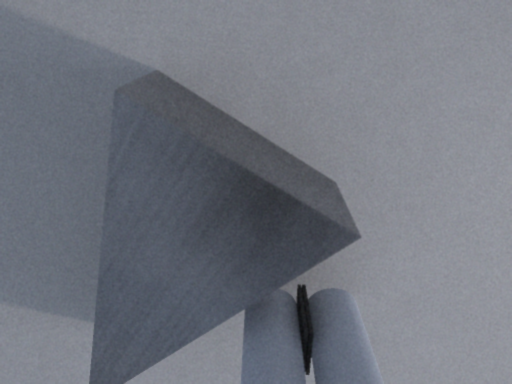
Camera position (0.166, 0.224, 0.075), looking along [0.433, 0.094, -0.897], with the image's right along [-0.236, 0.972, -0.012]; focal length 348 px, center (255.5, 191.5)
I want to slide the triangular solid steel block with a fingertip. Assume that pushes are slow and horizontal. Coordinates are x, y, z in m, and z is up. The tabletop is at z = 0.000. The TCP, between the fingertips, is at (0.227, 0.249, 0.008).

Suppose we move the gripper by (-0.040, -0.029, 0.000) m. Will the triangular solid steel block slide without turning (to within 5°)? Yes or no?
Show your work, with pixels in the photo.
The push goes from (300, 304) to (216, 126).
In the photo, it goes mostly up.
The center of mass is at (191, 236). Projected to the push's height, it's at (194, 227).
The push's line passes right of the center of mass.
Pushing up, right of the center of mass, turns it counterclockwise.
Answer: No
